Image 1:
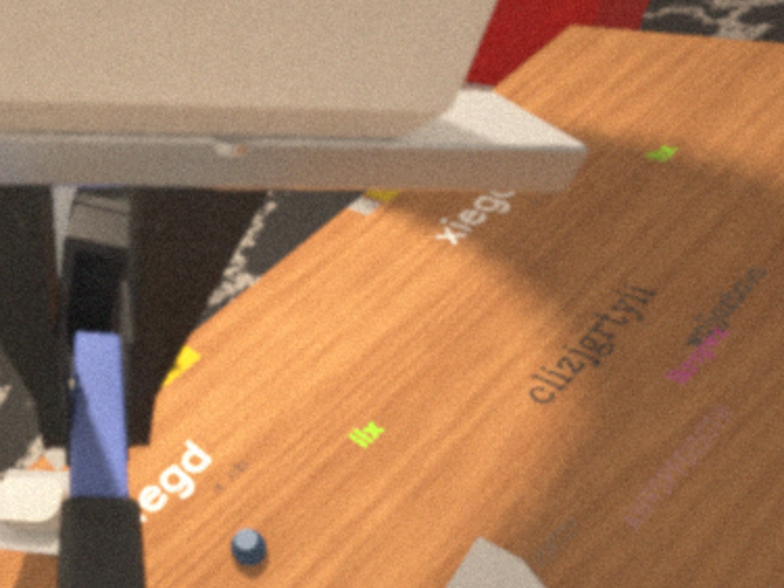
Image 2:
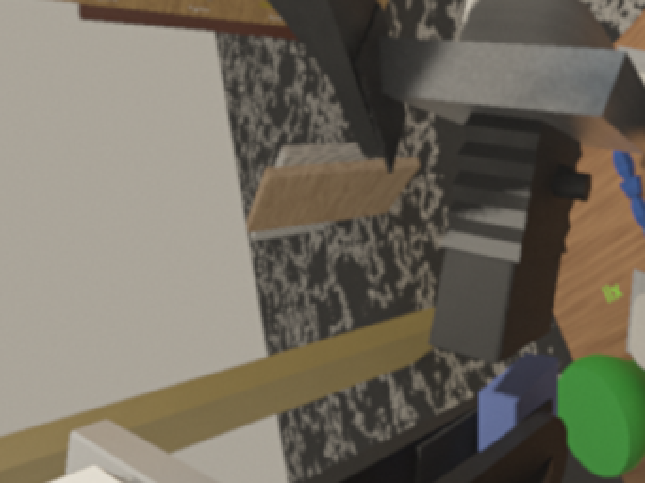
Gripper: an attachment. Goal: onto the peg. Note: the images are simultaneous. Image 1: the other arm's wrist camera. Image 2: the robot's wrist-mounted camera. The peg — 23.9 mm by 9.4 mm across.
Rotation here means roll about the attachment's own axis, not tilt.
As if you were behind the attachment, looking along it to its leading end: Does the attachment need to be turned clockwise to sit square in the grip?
no
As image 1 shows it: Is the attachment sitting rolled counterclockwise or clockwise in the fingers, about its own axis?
counterclockwise
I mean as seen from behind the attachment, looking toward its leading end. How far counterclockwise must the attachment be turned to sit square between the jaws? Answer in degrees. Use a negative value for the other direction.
22.4
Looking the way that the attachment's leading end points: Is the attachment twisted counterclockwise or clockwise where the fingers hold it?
clockwise
